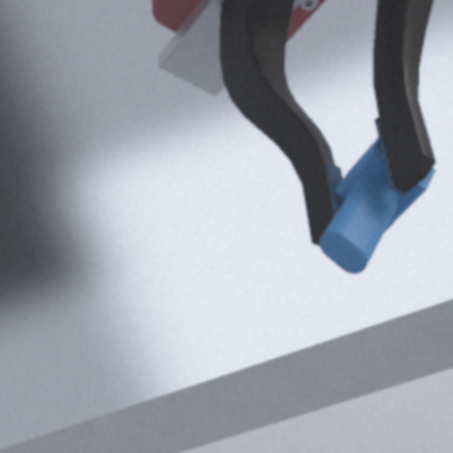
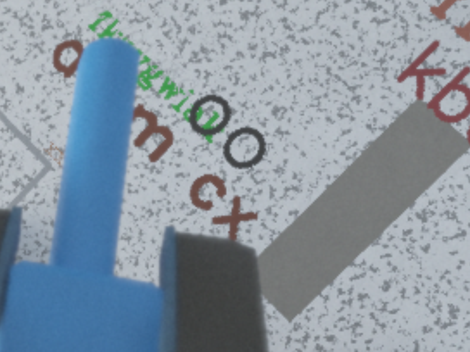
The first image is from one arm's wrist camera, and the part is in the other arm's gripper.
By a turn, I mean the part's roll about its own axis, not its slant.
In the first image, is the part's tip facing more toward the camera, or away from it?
Toward
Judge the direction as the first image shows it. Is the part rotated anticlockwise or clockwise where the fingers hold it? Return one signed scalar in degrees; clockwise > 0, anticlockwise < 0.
-8
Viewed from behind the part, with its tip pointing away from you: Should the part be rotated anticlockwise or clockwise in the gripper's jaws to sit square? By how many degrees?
8° anticlockwise
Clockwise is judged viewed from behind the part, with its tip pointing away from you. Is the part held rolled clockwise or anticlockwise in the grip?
Clockwise
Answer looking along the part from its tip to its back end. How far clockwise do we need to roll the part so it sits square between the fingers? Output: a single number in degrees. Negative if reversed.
8
